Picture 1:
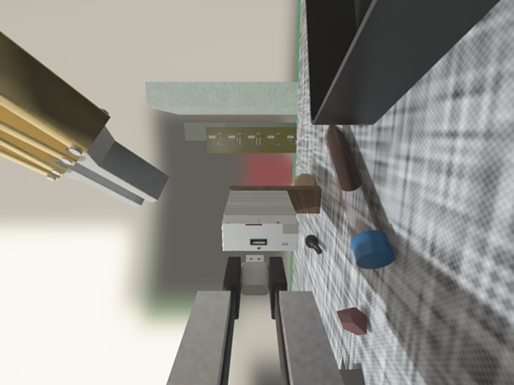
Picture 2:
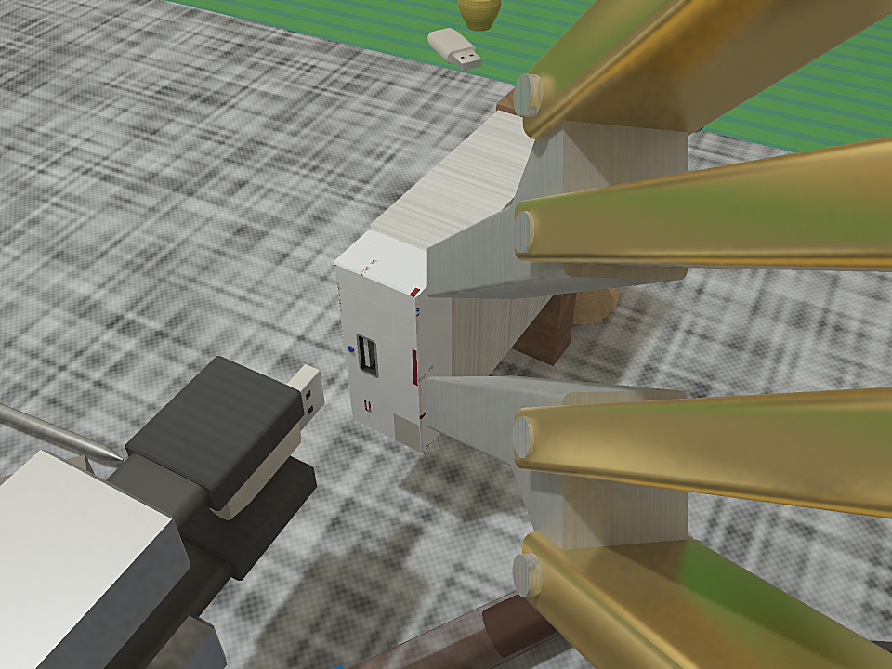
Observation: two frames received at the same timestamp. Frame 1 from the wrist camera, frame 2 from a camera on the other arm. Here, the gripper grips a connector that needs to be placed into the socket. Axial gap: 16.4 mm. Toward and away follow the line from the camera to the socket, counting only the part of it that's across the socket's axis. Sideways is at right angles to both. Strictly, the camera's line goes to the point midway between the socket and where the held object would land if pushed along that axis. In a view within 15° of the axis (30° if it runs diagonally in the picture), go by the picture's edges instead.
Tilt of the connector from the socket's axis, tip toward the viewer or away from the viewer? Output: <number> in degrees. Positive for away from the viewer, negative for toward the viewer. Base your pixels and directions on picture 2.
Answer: 2
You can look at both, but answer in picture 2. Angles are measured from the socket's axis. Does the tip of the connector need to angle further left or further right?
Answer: Further right
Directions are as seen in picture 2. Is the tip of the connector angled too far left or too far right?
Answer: Too far left
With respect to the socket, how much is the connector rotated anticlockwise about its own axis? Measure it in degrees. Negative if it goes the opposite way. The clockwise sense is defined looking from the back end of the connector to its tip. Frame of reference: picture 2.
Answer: 0
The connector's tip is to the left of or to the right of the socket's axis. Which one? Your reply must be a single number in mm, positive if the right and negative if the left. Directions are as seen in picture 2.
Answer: -4.6
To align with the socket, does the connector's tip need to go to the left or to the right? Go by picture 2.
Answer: Right
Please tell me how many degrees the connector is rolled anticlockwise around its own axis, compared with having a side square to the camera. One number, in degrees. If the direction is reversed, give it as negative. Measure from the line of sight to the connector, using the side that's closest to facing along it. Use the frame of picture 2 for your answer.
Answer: 32
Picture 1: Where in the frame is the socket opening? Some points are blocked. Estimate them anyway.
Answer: [258, 242]
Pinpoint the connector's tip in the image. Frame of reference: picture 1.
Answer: [255, 257]
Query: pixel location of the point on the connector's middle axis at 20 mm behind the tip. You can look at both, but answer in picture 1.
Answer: [255, 273]
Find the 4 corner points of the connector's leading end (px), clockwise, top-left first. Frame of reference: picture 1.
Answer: [246, 254], [263, 254], [263, 260], [246, 260]
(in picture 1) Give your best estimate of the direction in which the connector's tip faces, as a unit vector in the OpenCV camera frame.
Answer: [0.00, -0.24, 0.97]
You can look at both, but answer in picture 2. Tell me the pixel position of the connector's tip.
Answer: [315, 383]
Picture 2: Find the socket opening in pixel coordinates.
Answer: [367, 356]
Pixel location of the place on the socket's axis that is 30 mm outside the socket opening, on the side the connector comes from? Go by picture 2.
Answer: [293, 434]
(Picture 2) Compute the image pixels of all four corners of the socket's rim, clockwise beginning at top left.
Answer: [358, 335], [373, 342], [376, 376], [361, 369]
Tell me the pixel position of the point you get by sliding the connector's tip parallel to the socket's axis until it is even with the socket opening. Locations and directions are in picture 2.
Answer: [355, 343]
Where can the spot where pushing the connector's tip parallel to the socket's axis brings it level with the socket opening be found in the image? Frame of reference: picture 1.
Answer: [255, 246]
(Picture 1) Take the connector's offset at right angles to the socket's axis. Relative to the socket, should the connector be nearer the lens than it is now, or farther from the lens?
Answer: Nearer
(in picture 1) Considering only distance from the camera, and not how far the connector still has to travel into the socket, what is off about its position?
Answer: It is too far from the camera
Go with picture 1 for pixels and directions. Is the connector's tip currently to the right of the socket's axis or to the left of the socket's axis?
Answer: Left
